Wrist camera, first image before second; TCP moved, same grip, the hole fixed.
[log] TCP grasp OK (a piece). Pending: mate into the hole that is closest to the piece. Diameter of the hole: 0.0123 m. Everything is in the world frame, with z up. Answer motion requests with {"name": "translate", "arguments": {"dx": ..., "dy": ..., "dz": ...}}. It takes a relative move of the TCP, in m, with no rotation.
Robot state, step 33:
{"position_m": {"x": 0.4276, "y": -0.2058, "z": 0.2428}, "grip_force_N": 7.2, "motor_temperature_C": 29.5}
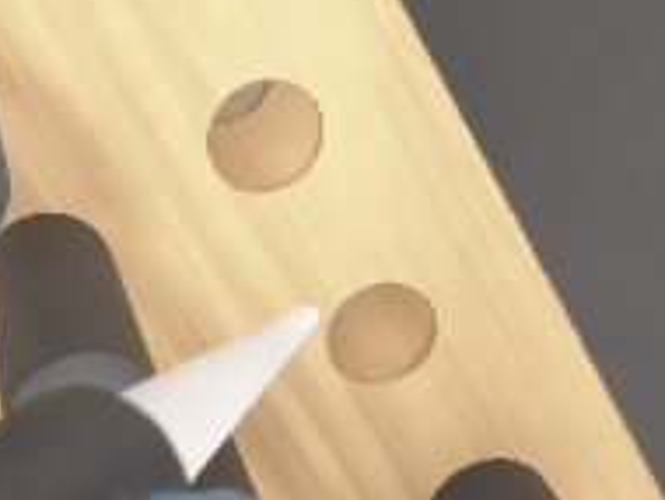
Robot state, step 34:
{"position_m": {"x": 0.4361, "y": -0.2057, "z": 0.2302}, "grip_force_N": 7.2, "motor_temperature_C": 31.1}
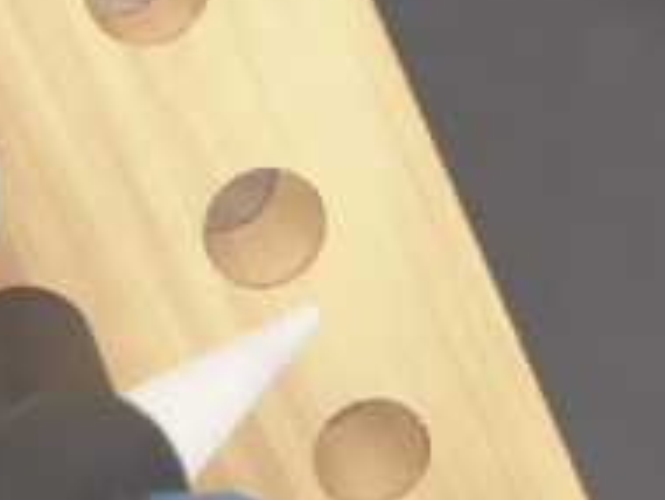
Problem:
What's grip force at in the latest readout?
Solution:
7.2 N

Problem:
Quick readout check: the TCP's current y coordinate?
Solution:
-0.2057

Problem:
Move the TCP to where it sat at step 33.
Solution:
{"name": "translate", "arguments": {"dx": -0.0085, "dy": -0.0001, "dz": 0.0126}}
